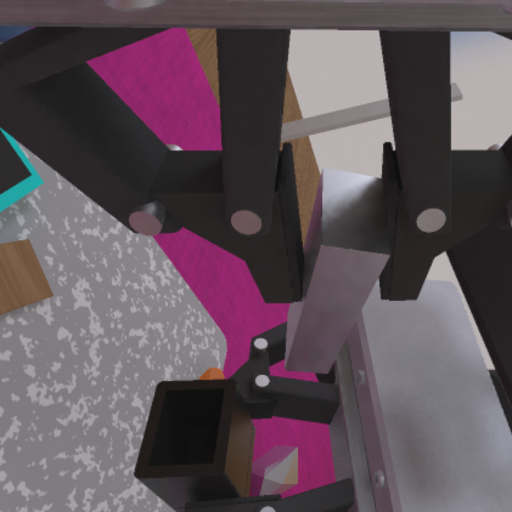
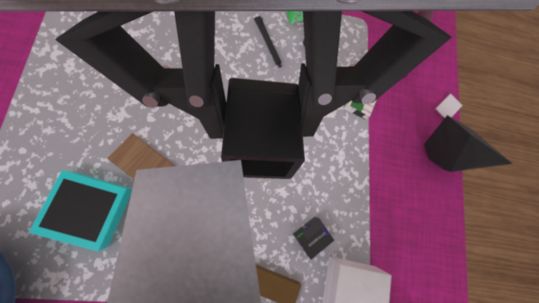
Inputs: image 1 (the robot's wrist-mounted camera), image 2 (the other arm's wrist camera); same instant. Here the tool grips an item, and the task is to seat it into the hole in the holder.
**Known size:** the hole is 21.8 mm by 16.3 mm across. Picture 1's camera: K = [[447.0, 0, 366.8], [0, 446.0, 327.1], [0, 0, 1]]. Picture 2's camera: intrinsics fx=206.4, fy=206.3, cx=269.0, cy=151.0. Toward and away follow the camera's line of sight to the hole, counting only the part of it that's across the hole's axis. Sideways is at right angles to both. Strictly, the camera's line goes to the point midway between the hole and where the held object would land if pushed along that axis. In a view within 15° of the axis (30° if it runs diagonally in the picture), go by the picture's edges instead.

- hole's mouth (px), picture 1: (188, 425)
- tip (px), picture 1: (307, 343)
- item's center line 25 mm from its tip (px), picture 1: (324, 295)
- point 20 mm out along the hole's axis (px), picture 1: (163, 389)
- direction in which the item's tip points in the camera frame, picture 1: [-0.27, 0.45, 0.85]
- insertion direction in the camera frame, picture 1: [-0.03, 0.60, 0.80]
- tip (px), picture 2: (196, 181)
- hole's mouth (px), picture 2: (261, 168)
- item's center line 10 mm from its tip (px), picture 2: (195, 234)
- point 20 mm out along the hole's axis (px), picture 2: (260, 225)
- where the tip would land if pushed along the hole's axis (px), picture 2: (206, 115)
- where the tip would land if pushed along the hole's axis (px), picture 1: (311, 372)
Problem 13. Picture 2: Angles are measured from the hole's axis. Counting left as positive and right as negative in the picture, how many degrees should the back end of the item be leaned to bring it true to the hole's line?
9°
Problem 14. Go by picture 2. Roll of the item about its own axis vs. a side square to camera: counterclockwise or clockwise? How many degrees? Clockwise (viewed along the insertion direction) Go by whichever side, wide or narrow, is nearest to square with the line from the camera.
9° counterclockwise
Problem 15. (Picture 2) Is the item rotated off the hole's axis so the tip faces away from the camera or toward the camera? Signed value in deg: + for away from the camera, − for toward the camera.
14
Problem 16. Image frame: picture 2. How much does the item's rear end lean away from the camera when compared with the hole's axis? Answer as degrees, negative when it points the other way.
-14
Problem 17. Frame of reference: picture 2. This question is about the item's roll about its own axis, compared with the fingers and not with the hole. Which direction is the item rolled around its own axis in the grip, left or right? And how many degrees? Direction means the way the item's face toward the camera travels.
1° right
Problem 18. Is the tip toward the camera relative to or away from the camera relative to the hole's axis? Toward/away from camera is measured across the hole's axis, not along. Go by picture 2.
toward
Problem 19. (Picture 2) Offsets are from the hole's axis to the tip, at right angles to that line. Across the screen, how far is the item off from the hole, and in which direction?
15.9 mm to the left
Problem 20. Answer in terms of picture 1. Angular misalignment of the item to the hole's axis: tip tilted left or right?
left
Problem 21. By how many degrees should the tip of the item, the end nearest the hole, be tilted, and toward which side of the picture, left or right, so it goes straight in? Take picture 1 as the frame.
9° to the right
